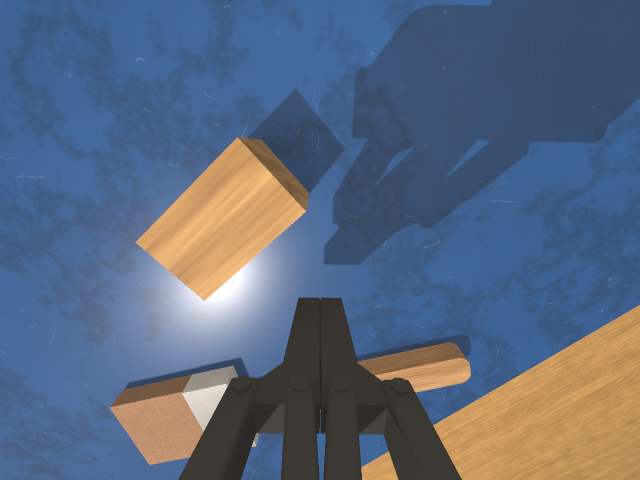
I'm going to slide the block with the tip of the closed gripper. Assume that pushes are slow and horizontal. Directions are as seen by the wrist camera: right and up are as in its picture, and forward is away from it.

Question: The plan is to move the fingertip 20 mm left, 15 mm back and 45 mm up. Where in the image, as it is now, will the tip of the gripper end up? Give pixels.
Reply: (265, 198)

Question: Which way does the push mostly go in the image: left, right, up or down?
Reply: up

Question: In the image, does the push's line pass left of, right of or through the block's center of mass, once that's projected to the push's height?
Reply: Right of it

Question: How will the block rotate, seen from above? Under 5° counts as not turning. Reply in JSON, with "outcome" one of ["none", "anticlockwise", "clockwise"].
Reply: {"outcome": "anticlockwise"}

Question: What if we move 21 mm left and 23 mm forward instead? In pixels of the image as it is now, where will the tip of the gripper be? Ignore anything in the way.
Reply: (278, 296)

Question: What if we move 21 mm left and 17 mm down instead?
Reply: (271, 348)
